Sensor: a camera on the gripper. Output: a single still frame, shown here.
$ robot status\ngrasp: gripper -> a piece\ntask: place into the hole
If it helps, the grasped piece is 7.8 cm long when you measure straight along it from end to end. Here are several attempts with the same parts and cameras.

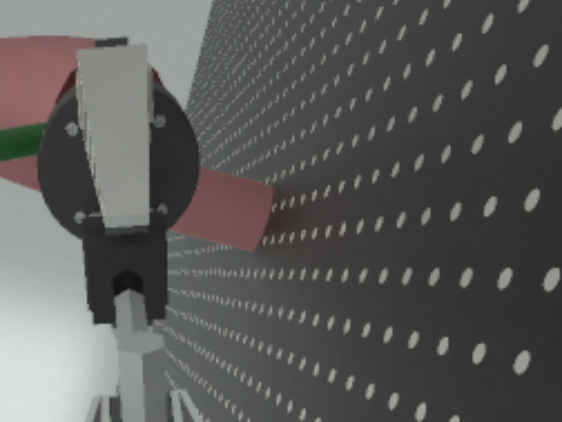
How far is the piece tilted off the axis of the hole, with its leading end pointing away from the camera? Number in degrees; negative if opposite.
0
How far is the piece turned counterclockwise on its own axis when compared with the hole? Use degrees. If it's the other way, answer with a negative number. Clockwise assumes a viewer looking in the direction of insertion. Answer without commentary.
0
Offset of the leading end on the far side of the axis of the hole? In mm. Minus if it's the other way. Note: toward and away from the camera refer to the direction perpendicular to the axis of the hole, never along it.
0
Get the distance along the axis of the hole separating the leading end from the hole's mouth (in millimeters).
12

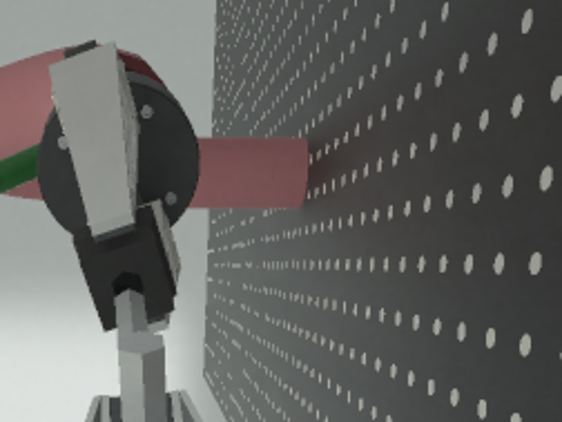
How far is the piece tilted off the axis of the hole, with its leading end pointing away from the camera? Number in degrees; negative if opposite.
0
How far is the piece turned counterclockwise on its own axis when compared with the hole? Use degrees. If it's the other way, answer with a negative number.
-14
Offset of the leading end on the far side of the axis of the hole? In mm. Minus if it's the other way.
0
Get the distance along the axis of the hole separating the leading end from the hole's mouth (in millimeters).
11
